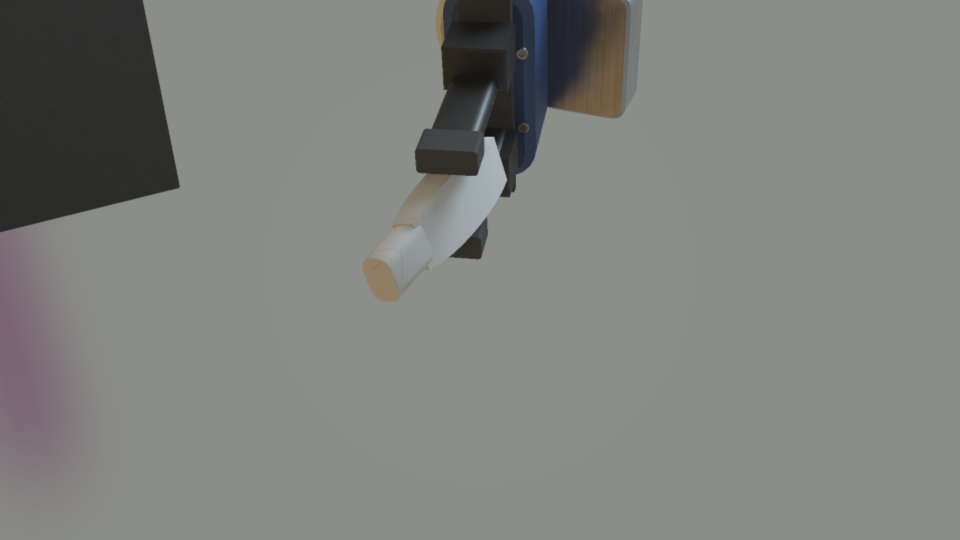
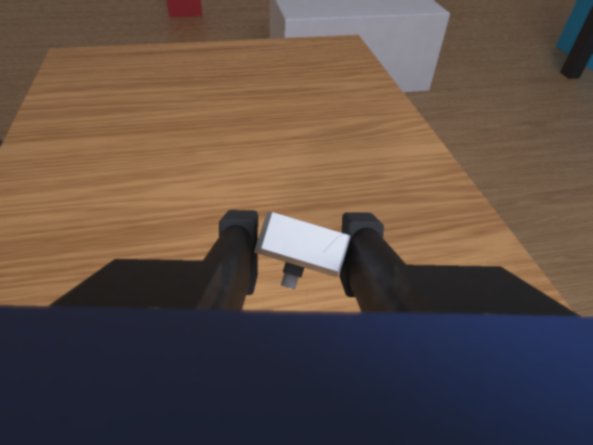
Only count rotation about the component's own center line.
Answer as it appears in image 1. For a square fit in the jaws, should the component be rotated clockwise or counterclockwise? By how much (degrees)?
clockwise, 16 degrees
